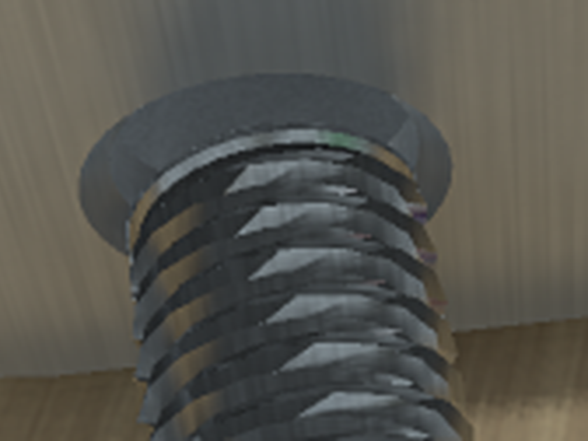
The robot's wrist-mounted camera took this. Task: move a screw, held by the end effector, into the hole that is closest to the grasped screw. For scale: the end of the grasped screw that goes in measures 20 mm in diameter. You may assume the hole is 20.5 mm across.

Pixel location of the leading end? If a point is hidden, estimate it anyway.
(274, 208)

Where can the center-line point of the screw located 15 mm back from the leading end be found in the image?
(303, 418)

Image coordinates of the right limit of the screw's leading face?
(409, 190)

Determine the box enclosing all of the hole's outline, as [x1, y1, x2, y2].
[109, 92, 421, 268]

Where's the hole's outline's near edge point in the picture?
(261, 93)

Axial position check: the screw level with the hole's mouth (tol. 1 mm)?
yes

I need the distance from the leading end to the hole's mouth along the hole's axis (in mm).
1.0 mm

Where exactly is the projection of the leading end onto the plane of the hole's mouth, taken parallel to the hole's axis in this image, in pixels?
(273, 196)

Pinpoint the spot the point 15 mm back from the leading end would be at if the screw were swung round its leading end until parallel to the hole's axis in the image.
(286, 427)

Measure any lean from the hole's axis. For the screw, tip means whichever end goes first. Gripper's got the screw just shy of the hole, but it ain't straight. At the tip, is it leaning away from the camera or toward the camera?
Away

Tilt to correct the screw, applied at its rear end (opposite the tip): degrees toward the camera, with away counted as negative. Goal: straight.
-2.9°

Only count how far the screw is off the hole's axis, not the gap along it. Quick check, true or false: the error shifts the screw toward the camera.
False

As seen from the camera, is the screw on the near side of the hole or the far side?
far

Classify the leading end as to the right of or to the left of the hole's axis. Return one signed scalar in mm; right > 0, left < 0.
0.4

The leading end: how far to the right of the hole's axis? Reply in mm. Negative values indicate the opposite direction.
0.4

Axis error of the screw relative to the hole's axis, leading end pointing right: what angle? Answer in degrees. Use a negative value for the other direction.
-4.2

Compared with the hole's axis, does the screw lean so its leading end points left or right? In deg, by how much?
left, 4.2°
